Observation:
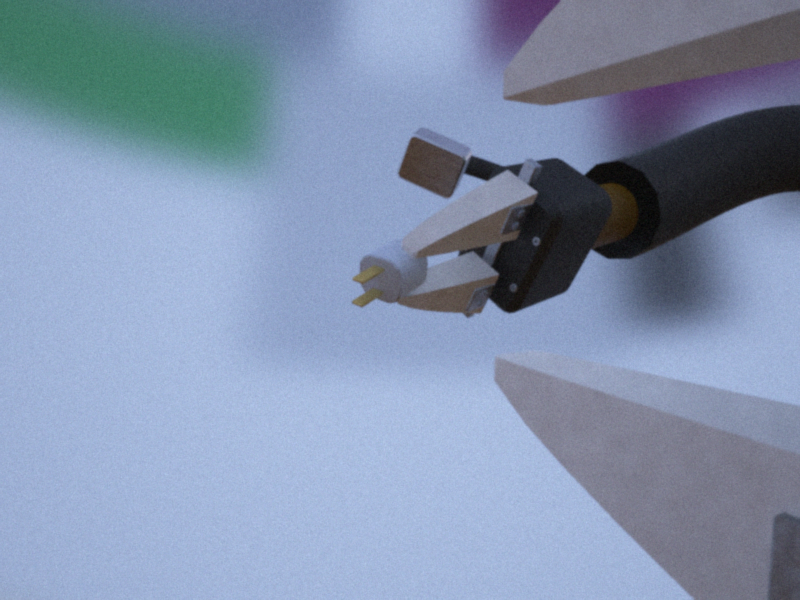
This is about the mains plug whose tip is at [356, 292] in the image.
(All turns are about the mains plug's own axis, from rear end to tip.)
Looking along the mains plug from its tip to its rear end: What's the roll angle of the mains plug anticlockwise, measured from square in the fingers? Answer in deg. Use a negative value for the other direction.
16
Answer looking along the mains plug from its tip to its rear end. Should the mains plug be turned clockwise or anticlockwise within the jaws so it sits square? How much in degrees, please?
clockwise, 16°
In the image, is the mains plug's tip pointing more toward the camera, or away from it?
toward
